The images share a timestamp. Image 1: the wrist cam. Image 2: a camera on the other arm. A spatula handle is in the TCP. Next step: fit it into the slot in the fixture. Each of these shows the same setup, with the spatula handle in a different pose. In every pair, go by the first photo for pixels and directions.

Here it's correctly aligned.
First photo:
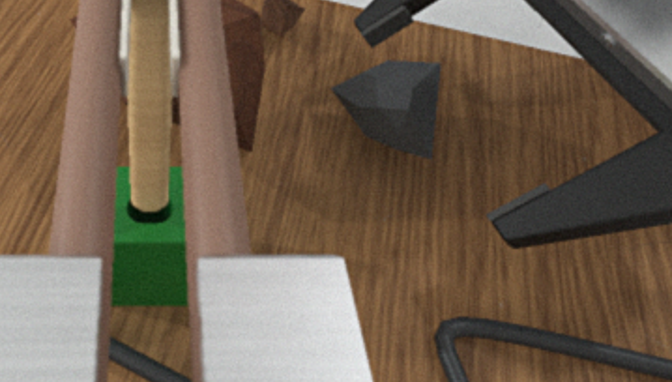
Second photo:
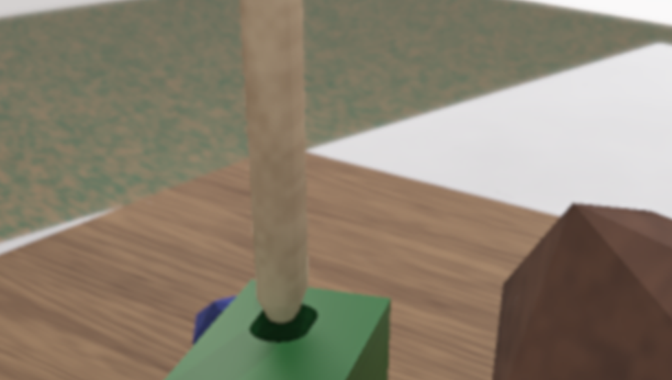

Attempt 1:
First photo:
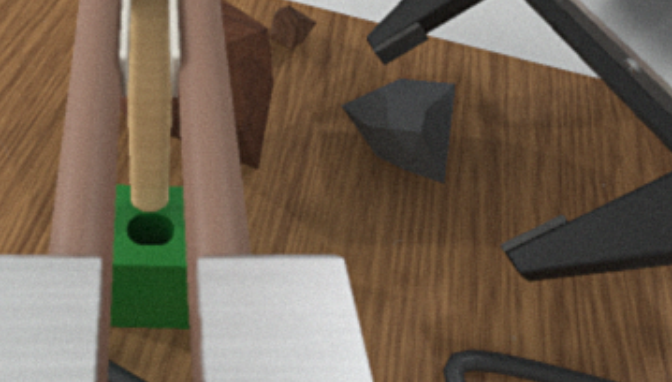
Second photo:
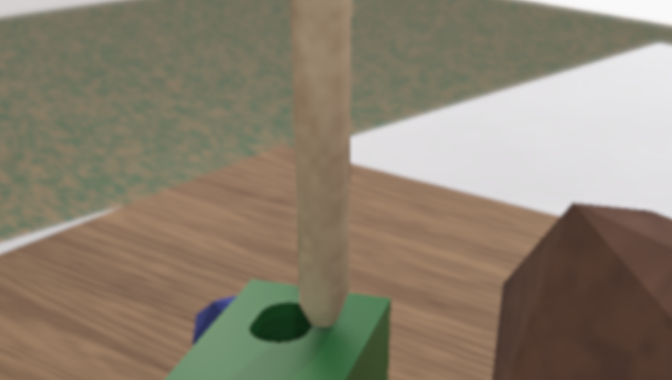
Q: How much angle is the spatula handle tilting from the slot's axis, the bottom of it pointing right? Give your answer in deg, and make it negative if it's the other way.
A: 0
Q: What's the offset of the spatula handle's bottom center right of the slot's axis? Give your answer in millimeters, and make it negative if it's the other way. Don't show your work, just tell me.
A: -0.2
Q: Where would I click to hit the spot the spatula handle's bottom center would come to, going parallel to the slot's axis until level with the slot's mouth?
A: (149, 208)

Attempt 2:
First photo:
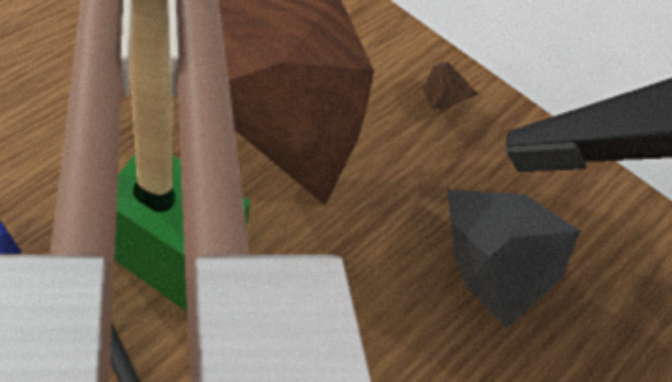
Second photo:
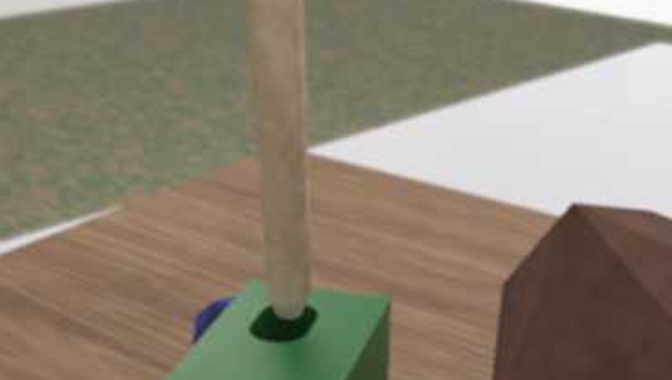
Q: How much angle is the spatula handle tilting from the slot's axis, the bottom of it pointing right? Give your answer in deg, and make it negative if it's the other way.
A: -1
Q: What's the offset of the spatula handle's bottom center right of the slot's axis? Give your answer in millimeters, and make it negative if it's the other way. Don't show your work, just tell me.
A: +0.5
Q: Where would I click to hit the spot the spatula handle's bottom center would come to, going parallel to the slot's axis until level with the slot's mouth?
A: (155, 191)

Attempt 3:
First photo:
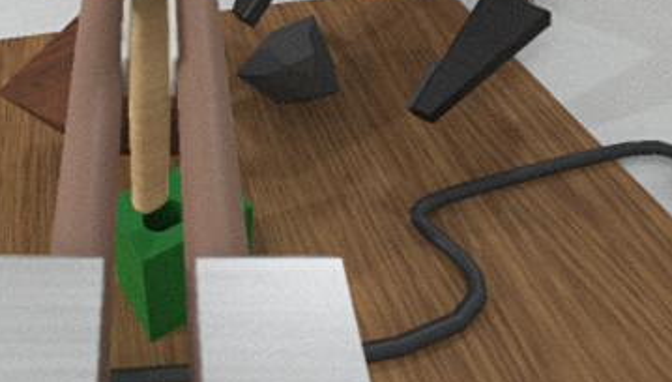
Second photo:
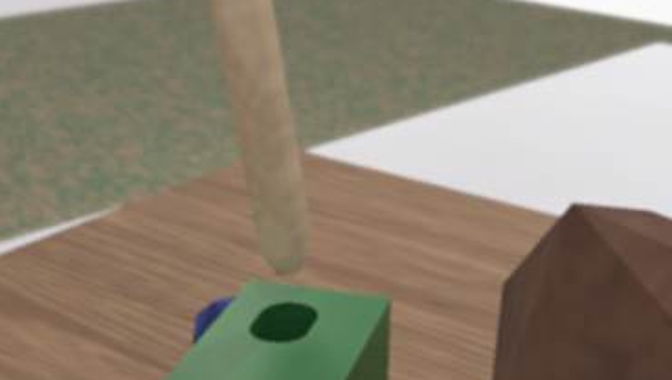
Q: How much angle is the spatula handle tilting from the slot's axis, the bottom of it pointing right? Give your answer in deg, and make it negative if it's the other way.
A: -3
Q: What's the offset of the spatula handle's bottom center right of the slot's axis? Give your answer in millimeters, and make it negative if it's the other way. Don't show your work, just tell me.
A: -4.2
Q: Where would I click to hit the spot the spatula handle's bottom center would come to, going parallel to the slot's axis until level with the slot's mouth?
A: (151, 221)

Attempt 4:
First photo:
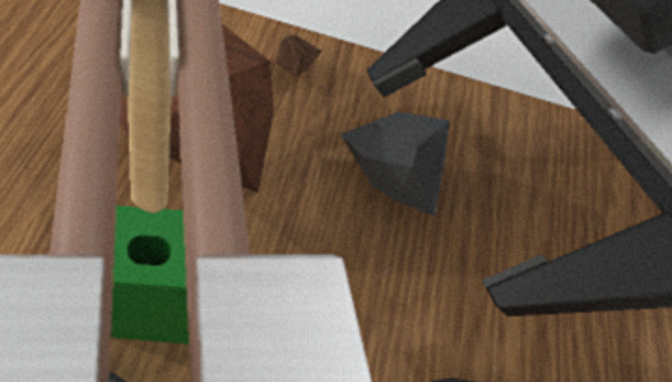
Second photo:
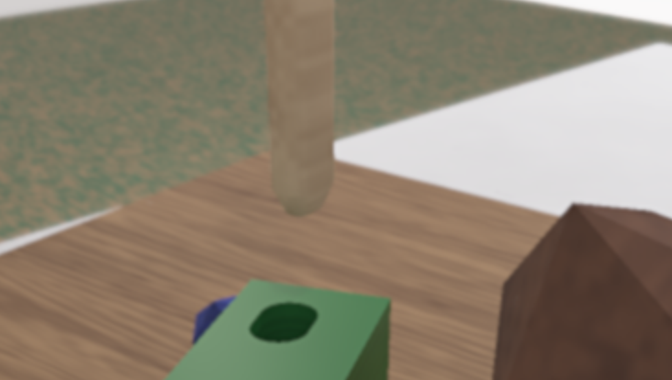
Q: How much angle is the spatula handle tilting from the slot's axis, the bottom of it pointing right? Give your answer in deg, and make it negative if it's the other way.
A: 0
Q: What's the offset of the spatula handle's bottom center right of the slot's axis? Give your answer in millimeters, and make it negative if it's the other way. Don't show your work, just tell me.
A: +0.1
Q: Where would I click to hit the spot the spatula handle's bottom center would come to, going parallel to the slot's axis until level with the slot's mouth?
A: (149, 238)
